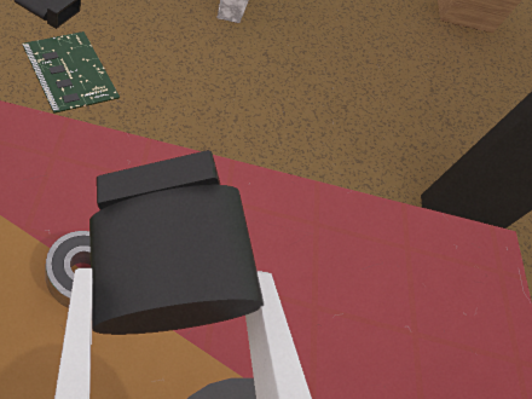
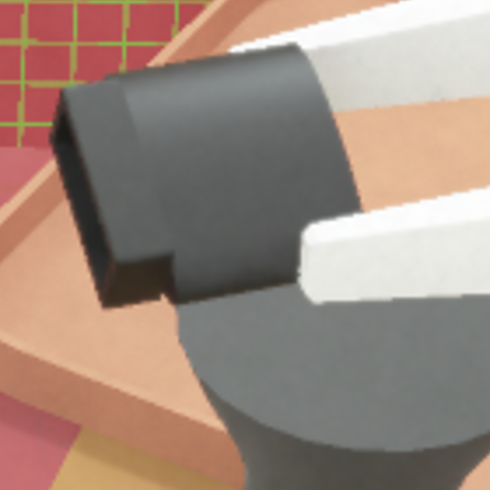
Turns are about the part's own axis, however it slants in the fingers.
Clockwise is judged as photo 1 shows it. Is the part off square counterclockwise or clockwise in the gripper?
counterclockwise
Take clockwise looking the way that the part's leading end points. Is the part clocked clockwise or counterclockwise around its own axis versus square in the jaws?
counterclockwise
